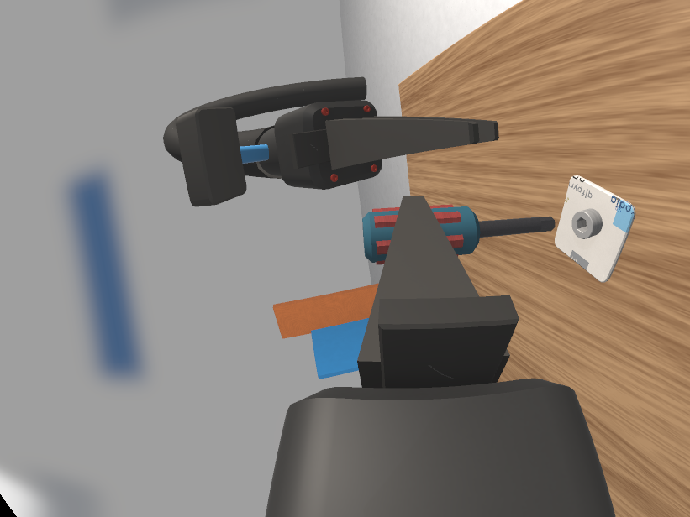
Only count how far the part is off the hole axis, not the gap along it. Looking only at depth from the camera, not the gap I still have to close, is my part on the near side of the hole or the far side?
It's on the far side.

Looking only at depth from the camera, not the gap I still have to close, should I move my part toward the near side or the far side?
Toward the near side.

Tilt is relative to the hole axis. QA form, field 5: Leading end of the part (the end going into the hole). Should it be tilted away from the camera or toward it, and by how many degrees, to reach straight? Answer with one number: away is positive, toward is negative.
8.4°

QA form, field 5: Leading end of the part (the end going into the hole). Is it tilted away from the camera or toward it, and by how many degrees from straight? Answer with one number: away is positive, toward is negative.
-8.4°

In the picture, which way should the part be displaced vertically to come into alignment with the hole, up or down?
Down

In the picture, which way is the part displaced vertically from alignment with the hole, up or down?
Up

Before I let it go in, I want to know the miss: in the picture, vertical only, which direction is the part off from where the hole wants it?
Up

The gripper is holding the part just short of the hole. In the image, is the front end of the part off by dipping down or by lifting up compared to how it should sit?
down

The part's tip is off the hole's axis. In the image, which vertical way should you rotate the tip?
Up

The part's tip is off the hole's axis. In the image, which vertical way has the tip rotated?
Down
